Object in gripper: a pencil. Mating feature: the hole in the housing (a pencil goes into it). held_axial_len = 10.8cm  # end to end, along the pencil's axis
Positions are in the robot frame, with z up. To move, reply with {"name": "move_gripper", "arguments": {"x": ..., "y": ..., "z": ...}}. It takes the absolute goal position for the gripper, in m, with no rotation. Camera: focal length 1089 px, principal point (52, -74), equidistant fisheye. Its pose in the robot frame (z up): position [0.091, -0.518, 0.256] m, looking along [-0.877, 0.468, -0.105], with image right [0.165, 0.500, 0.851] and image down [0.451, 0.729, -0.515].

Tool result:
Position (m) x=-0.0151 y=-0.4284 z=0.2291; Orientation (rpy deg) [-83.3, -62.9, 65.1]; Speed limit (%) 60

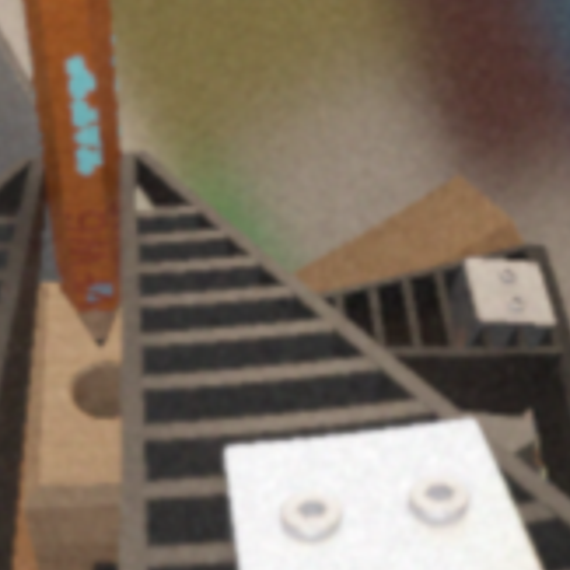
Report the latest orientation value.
[-83.3, -62.9, 65.1]
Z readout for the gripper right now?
0.2291 m
